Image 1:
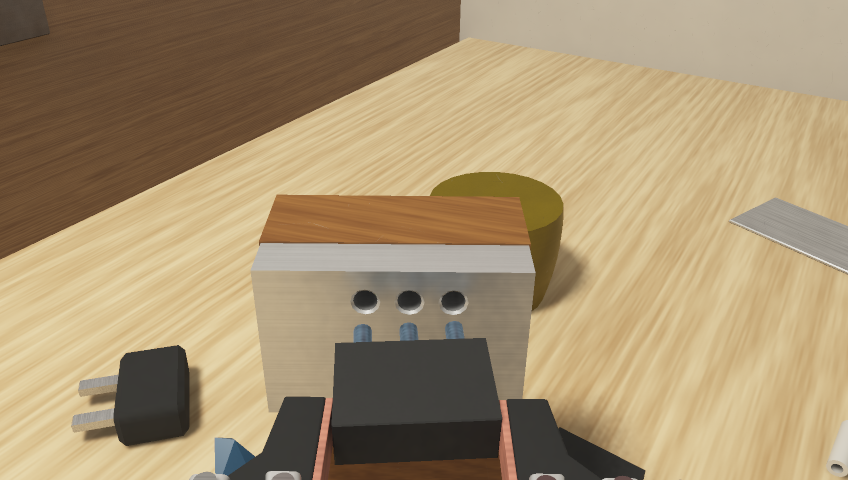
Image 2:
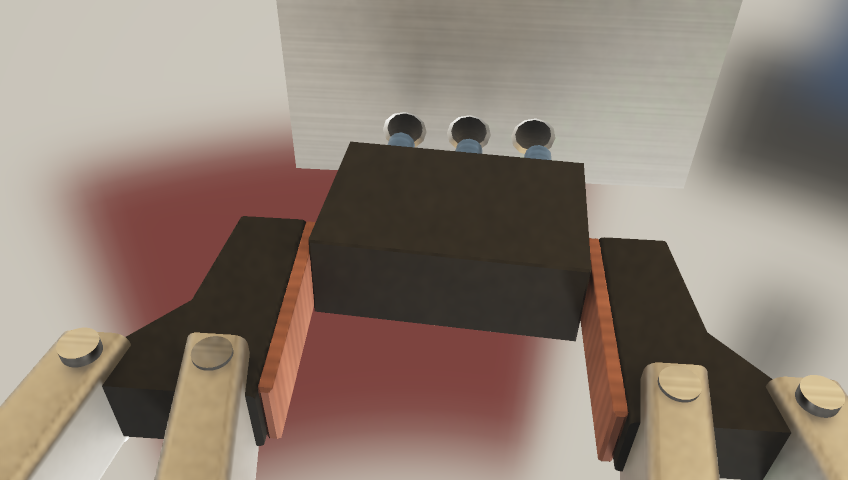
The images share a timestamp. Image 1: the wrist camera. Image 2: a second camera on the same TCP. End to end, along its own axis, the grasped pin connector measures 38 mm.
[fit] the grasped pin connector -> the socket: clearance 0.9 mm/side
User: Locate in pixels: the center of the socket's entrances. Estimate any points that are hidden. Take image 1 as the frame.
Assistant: (409, 302)
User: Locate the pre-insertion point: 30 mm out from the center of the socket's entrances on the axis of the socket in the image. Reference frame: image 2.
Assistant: (464, 239)
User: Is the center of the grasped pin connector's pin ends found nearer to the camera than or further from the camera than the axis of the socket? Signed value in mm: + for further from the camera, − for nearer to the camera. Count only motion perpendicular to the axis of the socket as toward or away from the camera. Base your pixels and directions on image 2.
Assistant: -2.3
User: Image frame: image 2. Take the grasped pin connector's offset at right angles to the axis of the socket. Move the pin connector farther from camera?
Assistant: Yes
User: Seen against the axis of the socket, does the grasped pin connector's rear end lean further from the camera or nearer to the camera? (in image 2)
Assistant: nearer
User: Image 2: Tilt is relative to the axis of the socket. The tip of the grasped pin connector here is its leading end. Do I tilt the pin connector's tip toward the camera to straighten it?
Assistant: Yes.
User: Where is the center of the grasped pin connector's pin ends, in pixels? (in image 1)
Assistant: (408, 329)
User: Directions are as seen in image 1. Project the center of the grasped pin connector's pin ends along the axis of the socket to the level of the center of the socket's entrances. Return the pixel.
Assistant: (409, 309)
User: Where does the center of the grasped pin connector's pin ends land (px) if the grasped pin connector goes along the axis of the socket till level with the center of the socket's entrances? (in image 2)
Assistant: (470, 123)
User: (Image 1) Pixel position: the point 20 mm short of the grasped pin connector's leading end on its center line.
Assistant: (412, 384)
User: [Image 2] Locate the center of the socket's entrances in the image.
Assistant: (468, 134)
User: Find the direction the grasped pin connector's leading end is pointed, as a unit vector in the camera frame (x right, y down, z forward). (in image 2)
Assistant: [0.13, -0.60, 0.79]
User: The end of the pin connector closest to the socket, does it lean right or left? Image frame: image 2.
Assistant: It leans right.
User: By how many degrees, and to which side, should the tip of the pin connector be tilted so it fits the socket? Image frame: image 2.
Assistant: 3.9° to the left
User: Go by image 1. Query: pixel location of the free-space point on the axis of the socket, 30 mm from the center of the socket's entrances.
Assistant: (407, 375)
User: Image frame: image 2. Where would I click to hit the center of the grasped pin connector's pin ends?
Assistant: (469, 150)
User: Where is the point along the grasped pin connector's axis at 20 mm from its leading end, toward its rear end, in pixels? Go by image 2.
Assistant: (457, 216)
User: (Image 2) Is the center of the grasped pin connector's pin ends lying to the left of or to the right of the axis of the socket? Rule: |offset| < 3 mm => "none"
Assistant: none
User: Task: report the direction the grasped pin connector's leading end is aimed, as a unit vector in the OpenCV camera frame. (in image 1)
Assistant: [-0.07, -0.56, 0.83]
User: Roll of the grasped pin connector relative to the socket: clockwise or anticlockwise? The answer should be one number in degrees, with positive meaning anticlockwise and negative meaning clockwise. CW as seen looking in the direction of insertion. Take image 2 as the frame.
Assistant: -0.2
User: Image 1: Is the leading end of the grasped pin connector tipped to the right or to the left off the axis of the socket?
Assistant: left
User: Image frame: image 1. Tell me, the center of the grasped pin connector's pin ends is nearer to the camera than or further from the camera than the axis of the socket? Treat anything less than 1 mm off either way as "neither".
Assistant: further
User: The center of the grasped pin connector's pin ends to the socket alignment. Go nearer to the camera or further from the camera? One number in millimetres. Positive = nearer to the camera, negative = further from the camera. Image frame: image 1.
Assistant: 2.3
